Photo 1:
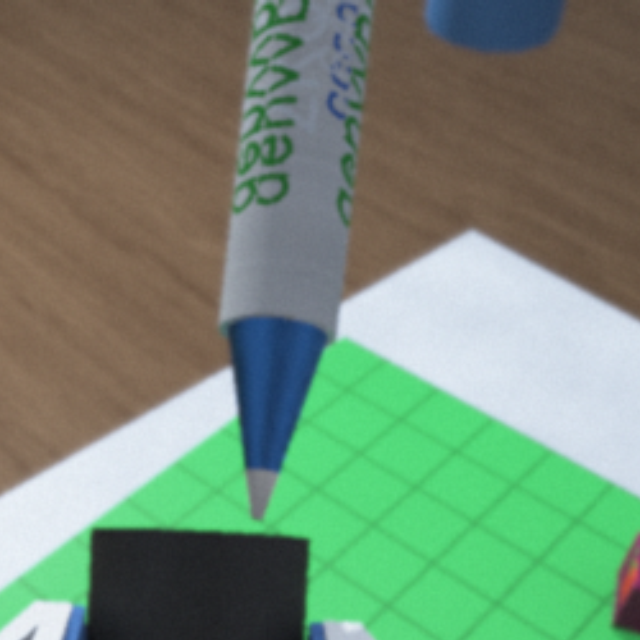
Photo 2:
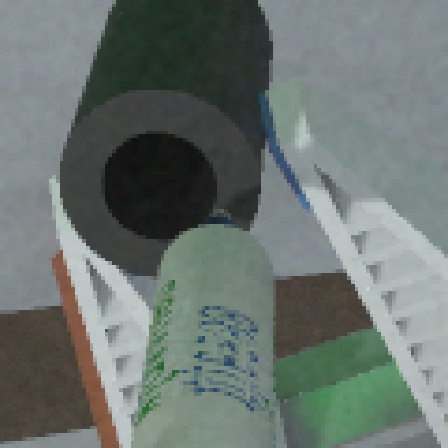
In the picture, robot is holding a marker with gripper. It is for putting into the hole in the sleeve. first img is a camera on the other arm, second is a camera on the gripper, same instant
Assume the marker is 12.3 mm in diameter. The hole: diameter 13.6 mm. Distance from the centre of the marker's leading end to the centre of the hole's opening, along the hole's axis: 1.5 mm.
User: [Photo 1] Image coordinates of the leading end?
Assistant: [256, 519]

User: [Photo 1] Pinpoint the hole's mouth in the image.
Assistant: [200, 534]

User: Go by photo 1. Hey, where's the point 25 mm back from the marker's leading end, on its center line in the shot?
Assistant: [283, 281]

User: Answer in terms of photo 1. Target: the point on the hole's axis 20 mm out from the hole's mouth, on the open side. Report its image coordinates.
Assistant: [209, 347]

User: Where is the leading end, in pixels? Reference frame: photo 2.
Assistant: [221, 213]

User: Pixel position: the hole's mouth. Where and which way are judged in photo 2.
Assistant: [159, 187]

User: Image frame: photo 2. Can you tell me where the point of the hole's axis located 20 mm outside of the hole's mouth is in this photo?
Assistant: [142, 269]

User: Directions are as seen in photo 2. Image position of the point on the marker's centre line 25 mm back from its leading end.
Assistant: [214, 301]

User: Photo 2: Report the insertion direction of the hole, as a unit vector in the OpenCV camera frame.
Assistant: [0.08, -0.63, 0.77]

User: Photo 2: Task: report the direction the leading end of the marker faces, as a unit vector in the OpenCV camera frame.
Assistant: [0.05, -0.55, 0.83]

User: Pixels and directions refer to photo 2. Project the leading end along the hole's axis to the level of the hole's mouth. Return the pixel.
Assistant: [221, 207]

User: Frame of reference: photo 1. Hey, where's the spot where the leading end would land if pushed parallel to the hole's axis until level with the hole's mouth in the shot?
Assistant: [256, 534]

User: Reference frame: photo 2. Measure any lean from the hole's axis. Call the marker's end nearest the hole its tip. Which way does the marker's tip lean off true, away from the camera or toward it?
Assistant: Away

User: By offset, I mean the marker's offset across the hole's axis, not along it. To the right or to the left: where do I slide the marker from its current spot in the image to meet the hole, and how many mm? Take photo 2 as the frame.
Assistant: To the left, 7.6 mm

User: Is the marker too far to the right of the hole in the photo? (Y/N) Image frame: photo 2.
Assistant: Y

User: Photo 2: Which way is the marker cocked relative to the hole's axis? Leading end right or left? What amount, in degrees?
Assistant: 1° left

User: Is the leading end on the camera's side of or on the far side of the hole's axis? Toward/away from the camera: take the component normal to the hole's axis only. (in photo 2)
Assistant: far side
